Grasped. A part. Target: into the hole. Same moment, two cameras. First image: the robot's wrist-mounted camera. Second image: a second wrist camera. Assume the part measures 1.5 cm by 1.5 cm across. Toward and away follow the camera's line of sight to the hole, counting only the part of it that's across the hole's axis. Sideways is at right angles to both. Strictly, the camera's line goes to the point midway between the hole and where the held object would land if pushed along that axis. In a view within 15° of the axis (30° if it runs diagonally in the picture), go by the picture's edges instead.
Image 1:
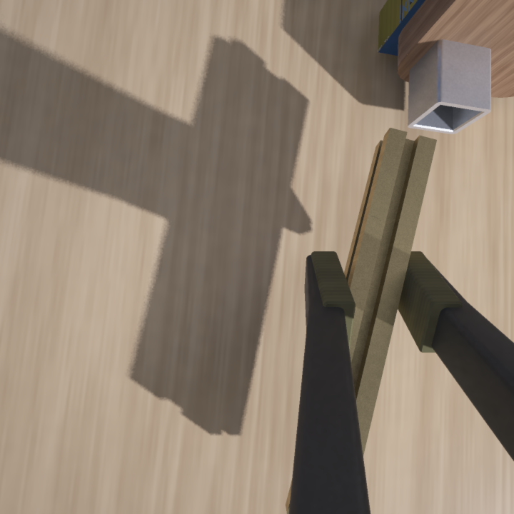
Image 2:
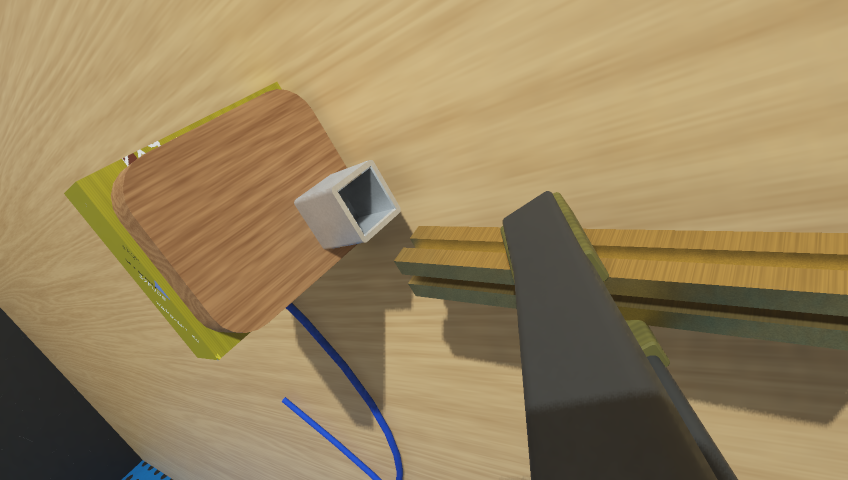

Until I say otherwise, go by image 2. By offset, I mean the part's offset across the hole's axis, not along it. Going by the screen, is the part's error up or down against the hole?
The error is down on the screen.
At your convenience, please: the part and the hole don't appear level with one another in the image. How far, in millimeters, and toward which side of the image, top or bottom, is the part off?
Toward the bottom, 21.4 mm
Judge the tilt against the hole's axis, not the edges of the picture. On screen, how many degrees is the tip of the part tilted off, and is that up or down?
10°, up
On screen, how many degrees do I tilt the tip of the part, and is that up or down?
10°, down
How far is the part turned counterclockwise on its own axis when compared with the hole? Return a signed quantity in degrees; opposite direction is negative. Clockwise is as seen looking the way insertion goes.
10
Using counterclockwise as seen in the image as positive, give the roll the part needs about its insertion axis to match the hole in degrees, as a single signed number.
-10
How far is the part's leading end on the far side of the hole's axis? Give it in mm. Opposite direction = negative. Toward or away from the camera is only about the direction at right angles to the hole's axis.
1.8
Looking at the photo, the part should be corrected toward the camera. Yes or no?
Yes
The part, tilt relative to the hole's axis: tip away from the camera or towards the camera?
Towards
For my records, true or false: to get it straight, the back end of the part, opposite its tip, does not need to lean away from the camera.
True
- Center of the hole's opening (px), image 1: (447, 119)
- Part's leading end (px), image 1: (404, 143)
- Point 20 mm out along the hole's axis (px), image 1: (446, 172)
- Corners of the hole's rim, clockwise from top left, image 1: (414, 125), (440, 105), (482, 112), (452, 131)
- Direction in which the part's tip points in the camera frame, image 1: [0.27, -0.96, 0.12]
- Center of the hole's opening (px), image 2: (368, 200)
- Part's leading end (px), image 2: (417, 260)
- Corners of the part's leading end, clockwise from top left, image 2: (418, 225), (438, 260), (415, 296), (393, 261)
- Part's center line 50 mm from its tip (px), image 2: (577, 272)
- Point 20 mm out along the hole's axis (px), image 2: (409, 188)
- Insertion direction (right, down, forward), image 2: [-0.69, 0.12, 0.72]
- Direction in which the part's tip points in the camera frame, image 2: [-0.79, -0.03, 0.62]
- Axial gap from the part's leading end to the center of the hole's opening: 14.8 mm
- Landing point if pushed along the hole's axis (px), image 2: (386, 265)
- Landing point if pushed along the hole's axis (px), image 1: (405, 100)
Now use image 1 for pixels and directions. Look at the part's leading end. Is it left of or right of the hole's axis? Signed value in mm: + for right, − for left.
-13.4
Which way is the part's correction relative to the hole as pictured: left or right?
Right
